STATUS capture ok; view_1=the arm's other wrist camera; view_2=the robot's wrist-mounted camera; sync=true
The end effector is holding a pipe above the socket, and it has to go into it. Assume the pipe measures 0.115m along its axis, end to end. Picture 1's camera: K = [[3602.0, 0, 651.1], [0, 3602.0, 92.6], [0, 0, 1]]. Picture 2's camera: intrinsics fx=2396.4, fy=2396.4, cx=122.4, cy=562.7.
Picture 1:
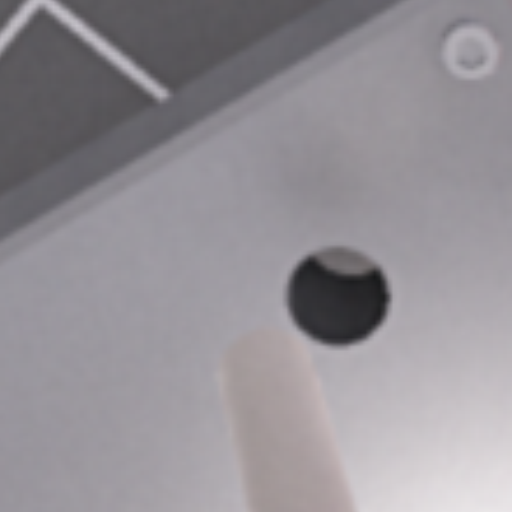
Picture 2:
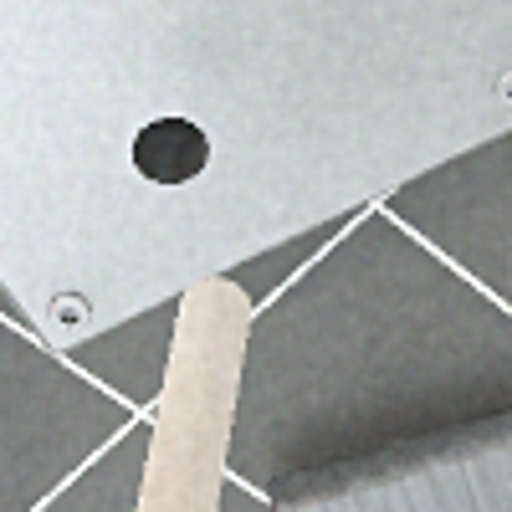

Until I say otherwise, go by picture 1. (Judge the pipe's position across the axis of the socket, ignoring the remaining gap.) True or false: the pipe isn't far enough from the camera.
True

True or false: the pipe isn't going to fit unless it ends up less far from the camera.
False

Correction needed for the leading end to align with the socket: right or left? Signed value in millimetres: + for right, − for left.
+3.8

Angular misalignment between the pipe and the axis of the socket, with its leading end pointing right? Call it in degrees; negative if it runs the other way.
-9

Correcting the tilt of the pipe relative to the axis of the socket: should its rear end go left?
Yes
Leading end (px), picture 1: (265, 374)
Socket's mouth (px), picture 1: (338, 297)
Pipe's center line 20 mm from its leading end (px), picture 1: (292, 477)
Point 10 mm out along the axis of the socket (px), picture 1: (329, 339)
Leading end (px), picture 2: (216, 307)
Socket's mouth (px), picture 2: (170, 151)
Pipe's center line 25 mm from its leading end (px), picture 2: (184, 472)
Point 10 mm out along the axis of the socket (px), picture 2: (174, 205)
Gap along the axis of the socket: 24.0 mm
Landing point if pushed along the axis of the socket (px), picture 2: (203, 169)
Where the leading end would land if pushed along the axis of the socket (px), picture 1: (291, 269)

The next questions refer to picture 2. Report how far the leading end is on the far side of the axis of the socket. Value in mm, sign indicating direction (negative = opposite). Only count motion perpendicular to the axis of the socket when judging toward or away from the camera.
+2.5

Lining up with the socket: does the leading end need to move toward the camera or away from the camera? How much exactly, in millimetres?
Toward, 2.5 mm
